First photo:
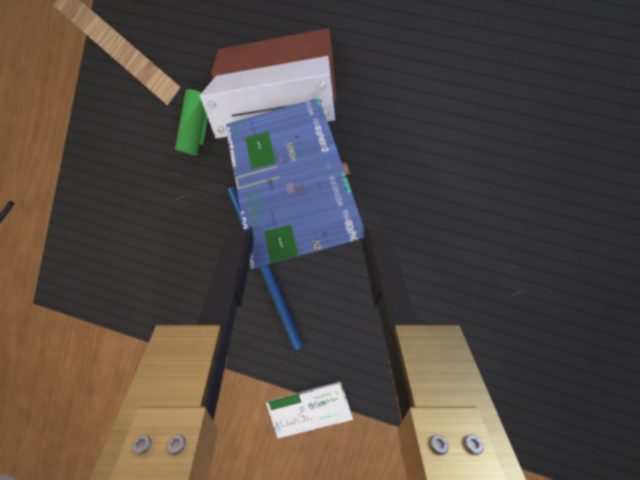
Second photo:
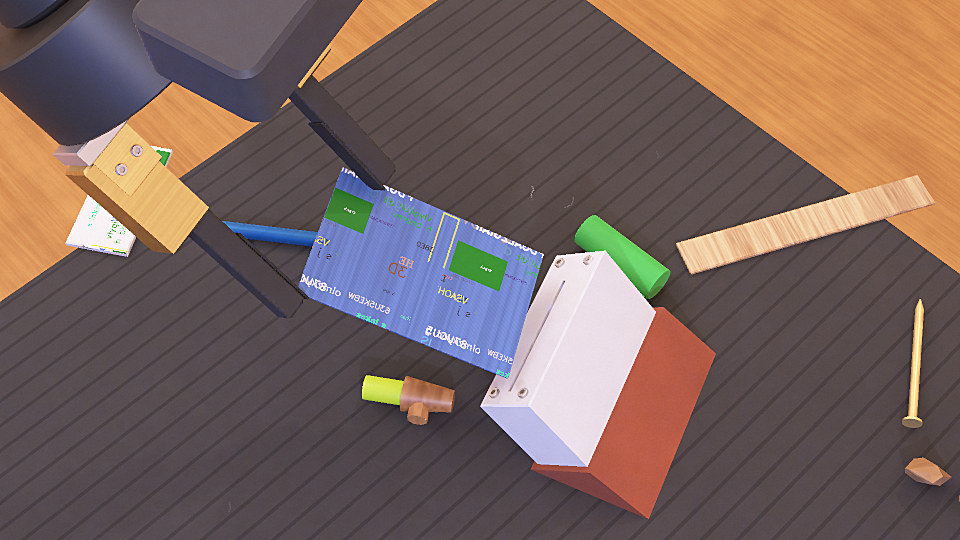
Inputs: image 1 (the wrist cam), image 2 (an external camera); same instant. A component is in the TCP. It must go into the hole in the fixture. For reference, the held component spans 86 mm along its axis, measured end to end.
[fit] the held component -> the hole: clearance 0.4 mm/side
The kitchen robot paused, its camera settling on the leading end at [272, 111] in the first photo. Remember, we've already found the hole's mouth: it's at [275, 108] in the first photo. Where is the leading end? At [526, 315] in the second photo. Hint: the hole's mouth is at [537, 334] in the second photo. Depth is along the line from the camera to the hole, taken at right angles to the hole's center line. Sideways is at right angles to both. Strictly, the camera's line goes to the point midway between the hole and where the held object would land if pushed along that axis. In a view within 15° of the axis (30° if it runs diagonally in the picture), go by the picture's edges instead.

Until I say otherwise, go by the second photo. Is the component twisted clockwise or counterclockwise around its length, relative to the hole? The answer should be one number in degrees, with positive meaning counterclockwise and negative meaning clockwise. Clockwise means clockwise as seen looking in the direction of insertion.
+1

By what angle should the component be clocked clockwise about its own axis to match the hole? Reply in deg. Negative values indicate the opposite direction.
+1

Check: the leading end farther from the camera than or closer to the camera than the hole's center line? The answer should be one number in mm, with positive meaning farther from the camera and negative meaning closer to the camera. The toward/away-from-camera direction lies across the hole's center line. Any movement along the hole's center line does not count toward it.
-2.6

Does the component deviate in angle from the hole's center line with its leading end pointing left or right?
right

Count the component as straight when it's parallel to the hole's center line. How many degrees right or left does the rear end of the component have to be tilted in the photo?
24° right.

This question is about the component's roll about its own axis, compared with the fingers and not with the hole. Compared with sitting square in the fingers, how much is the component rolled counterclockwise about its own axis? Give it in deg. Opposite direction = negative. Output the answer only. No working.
+7

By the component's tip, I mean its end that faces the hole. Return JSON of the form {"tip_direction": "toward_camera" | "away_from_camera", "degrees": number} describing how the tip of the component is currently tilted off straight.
{"tip_direction": "toward_camera", "degrees": 17}

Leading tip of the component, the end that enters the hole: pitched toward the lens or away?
Toward the lens
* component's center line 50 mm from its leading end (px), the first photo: [291, 186]
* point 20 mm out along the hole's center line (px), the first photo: [272, 122]
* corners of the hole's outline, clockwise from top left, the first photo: [232, 114], [320, 100], [320, 103], [233, 116]
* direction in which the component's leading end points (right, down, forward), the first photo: [-0.24, -0.90, 0.37]
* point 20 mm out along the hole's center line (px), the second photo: [508, 302]
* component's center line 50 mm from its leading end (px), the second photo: [407, 265]
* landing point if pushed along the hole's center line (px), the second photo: [543, 334]
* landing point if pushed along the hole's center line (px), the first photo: [274, 103]
